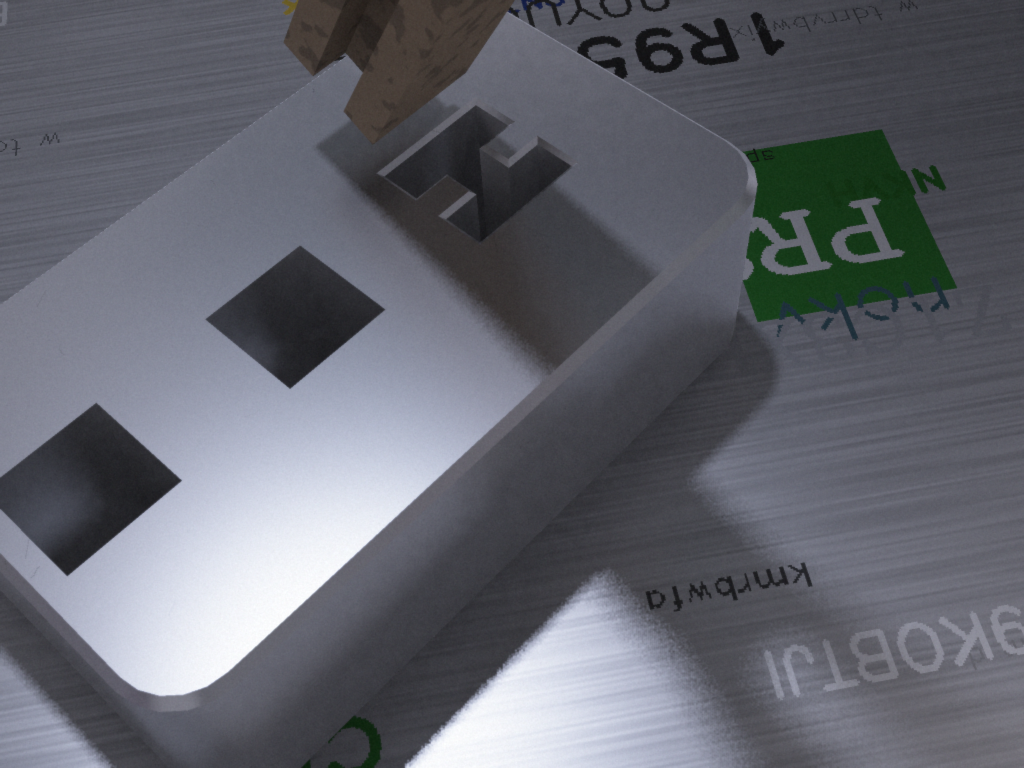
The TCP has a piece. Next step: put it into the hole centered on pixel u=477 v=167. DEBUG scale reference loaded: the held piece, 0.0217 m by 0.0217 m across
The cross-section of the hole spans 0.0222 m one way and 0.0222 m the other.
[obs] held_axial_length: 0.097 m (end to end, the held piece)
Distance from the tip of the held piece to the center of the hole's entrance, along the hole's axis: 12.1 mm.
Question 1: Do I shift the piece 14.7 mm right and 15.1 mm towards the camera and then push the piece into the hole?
No. Tilt the piece's top 17.9° left and 24.3° away from the camera, pivoting on its lower end. Then make that move, and guide it straight in.
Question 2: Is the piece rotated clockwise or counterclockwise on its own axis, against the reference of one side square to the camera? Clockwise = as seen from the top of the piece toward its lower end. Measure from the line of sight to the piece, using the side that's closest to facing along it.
Clockwise
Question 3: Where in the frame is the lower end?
(374, 61)
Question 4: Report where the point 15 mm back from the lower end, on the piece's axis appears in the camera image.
(396, 19)
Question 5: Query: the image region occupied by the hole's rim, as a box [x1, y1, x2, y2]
[384, 108, 570, 231]
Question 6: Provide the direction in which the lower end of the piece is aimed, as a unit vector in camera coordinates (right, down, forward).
[-0.32, 0.21, 0.92]
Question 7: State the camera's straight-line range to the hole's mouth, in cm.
22.7 cm
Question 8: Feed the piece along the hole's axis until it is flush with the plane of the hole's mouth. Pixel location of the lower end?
(383, 114)
